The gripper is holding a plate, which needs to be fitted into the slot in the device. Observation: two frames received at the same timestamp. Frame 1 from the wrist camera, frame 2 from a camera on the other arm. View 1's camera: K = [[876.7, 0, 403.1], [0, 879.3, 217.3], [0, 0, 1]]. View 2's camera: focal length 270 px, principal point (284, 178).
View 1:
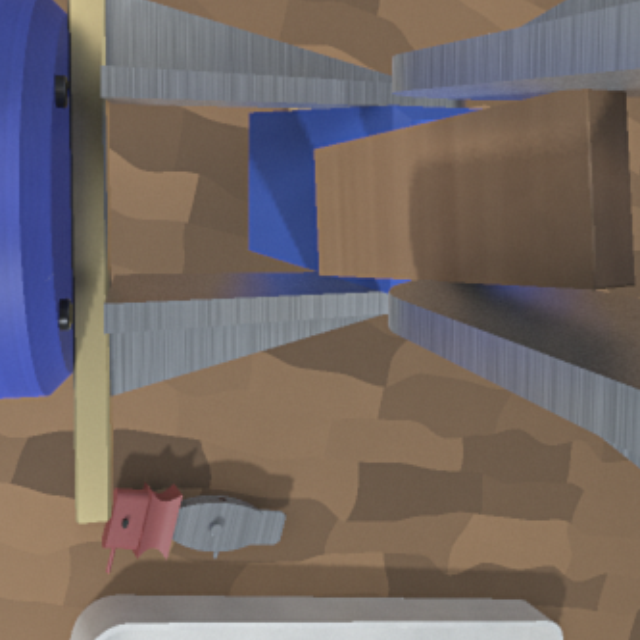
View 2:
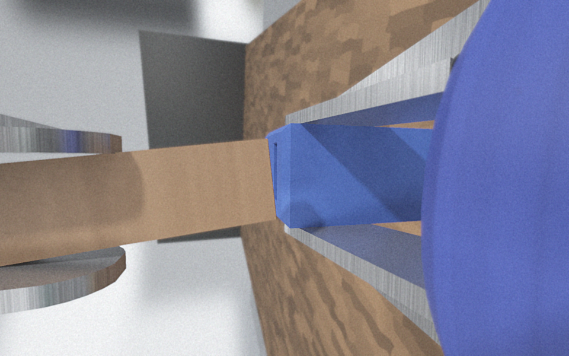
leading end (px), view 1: (331, 211)
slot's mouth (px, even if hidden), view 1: (456, 205)
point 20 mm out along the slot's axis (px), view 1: (527, 213)
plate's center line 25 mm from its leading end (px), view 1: (414, 204)
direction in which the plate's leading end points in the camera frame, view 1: [-0.51, 0.03, 0.86]
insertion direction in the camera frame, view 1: [-0.52, -0.08, 0.85]
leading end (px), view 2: (270, 178)
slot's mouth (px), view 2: (274, 171)
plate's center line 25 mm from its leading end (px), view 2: (162, 192)
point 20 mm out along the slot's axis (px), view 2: (217, 172)
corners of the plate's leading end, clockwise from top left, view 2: (264, 139), (268, 138), (277, 219), (272, 214)
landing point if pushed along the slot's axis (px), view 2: (298, 178)
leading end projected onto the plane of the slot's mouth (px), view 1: (311, 208)
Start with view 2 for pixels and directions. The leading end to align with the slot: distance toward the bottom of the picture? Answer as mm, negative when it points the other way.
-2.0
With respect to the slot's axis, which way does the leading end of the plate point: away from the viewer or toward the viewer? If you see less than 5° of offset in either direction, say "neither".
neither
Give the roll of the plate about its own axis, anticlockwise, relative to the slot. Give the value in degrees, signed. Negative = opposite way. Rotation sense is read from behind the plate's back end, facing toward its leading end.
0
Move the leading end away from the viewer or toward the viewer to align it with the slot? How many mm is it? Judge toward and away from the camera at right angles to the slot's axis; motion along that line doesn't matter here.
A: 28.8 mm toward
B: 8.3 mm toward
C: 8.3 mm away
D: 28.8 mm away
D
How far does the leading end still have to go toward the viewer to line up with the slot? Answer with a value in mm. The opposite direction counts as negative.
-28.8
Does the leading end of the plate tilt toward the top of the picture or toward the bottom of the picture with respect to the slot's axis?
up
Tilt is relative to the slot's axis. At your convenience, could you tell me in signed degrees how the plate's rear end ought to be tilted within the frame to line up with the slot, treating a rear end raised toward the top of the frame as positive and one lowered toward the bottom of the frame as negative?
+7°
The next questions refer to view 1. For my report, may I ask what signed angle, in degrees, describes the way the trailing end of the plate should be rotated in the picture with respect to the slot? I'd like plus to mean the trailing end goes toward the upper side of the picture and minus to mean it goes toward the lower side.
-7°
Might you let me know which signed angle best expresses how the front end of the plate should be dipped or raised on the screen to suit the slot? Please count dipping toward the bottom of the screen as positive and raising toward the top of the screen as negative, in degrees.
-7°
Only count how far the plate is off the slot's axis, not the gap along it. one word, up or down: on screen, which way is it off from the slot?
down
